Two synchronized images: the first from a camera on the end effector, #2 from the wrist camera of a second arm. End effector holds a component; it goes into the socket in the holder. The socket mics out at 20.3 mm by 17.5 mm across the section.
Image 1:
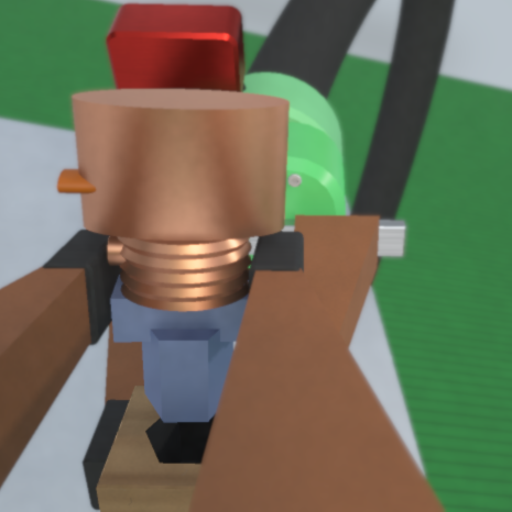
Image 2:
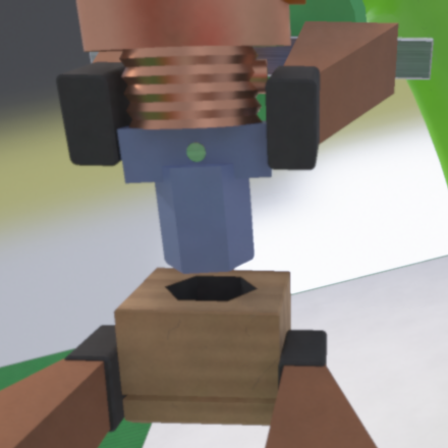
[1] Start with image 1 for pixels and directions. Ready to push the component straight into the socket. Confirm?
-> Not yet. Tilt the component's back end 3° left, pivoting on its tip. Turn it 5° clockwise, as seen from its back end. Move the component 3.3 mm toward the camera. Then slide it straight in.
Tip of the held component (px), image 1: (189, 396)
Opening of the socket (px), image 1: (192, 431)
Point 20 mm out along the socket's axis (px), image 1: (185, 355)
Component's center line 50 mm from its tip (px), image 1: (184, 181)
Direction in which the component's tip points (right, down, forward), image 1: [-0.05, 0.92, 0.39]
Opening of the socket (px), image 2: (211, 287)
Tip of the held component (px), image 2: (210, 261)
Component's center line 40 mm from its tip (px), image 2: (189, 53)
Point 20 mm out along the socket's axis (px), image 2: (206, 194)
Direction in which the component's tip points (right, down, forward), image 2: [0.03, 0.94, 0.35]
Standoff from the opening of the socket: 6.7 mm
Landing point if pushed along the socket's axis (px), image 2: (211, 292)
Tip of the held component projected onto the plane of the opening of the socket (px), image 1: (191, 420)
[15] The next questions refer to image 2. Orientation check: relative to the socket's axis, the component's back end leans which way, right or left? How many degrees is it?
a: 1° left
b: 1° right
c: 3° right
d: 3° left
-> d
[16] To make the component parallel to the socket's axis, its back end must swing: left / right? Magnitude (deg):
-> Right, 3°
